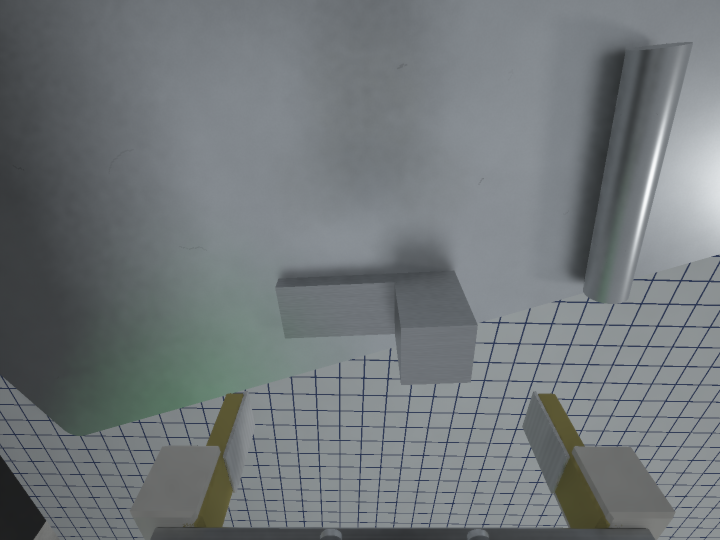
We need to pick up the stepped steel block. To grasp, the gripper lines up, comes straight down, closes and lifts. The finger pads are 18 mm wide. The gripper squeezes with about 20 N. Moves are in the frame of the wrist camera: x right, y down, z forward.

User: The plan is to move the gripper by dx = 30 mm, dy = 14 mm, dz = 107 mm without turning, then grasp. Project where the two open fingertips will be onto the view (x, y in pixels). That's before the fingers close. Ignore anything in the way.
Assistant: (346, 369) and (500, 369)

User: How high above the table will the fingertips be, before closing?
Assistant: 34 mm

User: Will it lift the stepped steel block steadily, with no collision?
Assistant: No
